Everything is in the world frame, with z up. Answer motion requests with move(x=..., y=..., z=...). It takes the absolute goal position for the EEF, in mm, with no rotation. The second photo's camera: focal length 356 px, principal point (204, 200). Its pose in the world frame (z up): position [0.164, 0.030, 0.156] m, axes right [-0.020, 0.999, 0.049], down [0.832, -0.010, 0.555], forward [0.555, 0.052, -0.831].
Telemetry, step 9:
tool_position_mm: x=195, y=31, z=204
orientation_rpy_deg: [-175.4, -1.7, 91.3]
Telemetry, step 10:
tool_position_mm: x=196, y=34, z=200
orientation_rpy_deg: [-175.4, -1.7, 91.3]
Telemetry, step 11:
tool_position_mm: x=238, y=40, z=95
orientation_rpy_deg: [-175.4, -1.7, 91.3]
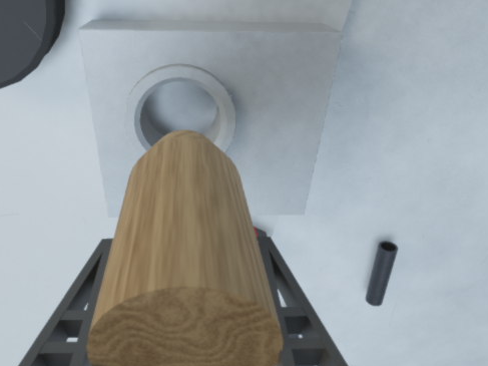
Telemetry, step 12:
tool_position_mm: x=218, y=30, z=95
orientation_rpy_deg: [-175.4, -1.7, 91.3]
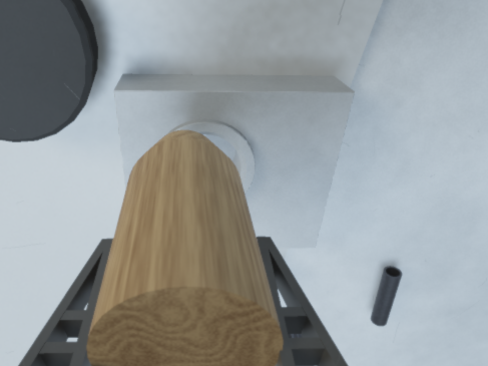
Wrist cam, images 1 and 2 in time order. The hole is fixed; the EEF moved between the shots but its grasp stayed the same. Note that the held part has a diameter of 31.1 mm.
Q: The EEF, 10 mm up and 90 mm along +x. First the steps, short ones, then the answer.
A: Now at x=218, y=30, z=95
Move by x=90, y=0, z=10
x: 218 + 90 = 308
y: 30 + 0 = 30
z: 95 + 10 = 105
=> move(x=308, y=30, z=105)

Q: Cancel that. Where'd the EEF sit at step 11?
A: x=238, y=40, z=95

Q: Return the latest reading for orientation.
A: [-175.4, -1.7, 91.3]
